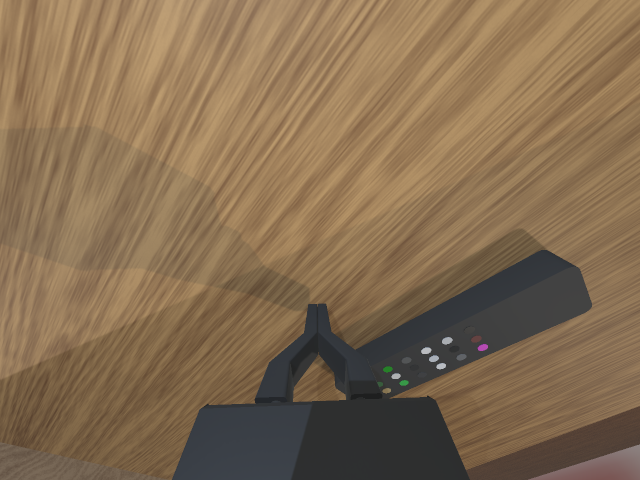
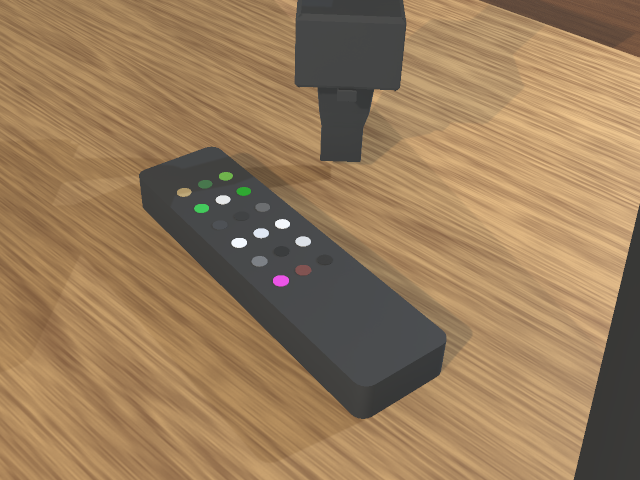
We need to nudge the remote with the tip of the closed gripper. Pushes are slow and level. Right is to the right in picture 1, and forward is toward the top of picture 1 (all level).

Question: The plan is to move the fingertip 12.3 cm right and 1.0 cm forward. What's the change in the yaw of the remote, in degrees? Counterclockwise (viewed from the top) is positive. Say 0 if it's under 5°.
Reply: -15

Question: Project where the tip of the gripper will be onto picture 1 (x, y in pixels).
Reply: (498, 302)

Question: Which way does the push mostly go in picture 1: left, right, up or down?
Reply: right

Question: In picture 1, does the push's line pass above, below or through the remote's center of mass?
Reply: Above it

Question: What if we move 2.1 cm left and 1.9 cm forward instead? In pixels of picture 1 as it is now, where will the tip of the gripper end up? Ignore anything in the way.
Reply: (285, 295)

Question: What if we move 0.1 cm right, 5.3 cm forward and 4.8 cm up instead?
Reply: (322, 311)
